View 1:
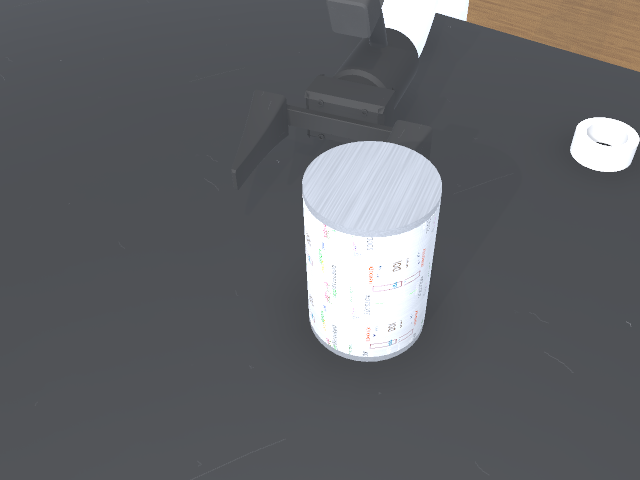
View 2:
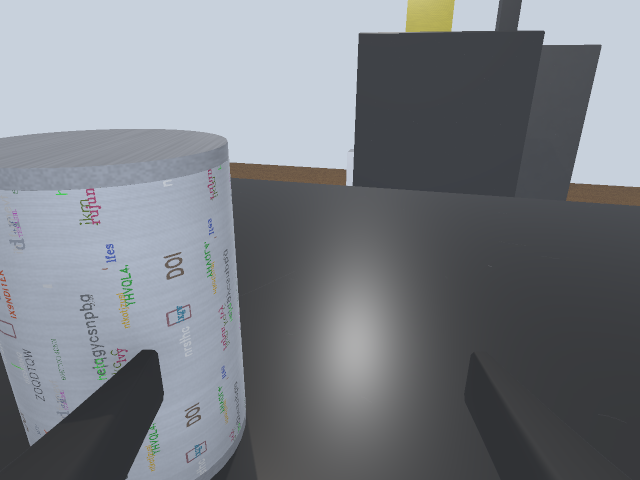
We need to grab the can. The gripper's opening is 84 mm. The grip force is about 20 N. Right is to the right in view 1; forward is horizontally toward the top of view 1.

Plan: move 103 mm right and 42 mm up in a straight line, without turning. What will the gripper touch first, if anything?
Nothing
